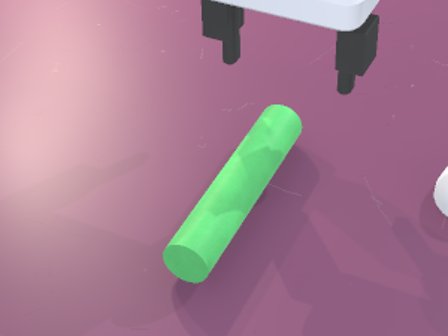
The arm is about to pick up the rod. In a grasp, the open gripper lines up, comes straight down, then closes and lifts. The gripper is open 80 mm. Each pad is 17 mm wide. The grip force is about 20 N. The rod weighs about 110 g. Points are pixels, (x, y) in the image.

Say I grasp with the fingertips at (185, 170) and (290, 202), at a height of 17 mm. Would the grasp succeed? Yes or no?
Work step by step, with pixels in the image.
Way in: clear.
The fingers overlap it by 15 mm from their tips.
Width at the pads: 30 mm
Once gripped, the pads press on it about 5° from head-on.
Weight: about 110 g
Center of mass: (237, 187), 0 mm horizontally from the middle of where it's gripped
The pads can hold that.
Answer: Yes
